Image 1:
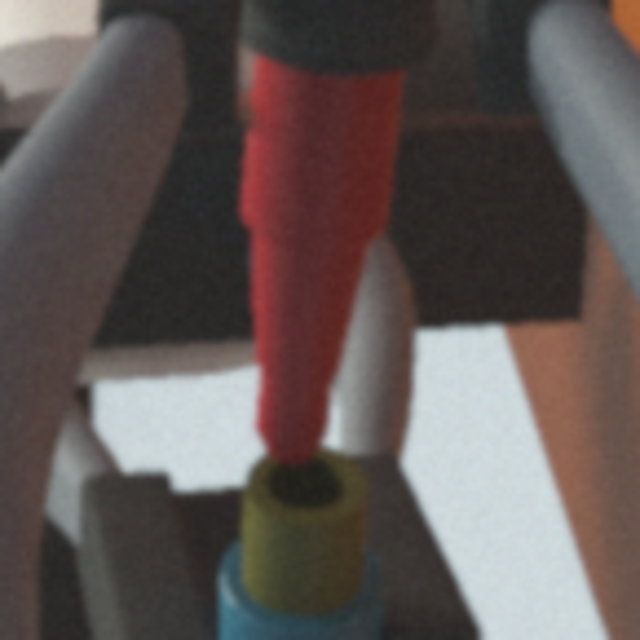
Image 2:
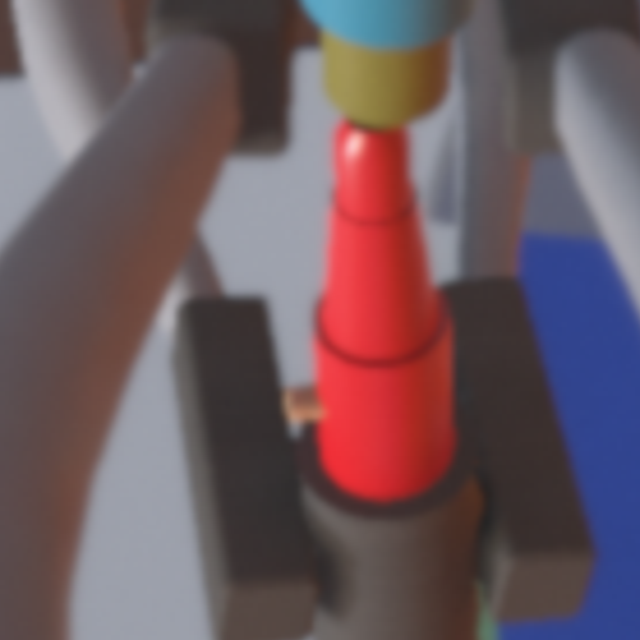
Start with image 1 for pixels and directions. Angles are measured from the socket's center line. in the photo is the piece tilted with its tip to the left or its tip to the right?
left
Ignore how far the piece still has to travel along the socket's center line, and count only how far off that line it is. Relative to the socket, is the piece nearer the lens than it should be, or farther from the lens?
Farther
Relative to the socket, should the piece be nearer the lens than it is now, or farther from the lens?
Nearer
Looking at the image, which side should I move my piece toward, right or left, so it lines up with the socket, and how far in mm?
Right, 1.3 mm
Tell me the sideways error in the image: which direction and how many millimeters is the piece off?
Left, 1.3 mm
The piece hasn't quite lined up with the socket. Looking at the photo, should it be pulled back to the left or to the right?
It should be pulled back to the right.
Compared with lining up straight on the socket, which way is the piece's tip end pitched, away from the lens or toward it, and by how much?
Toward the lens, 3°
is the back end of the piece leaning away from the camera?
yes
